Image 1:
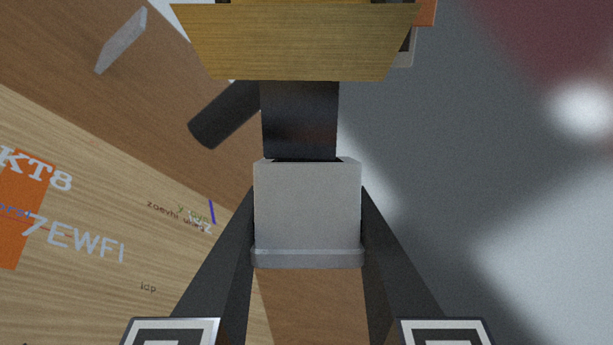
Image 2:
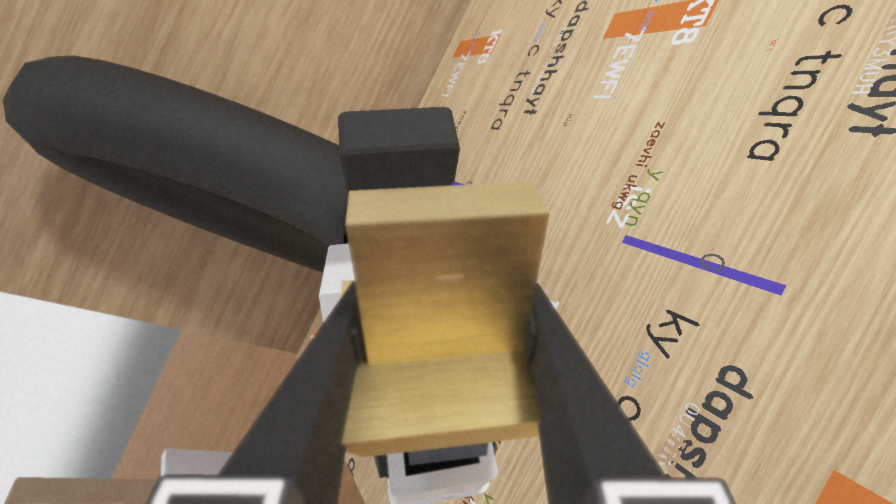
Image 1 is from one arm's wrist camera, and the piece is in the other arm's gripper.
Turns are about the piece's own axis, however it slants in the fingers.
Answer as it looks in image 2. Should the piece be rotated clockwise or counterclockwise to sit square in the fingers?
Clockwise
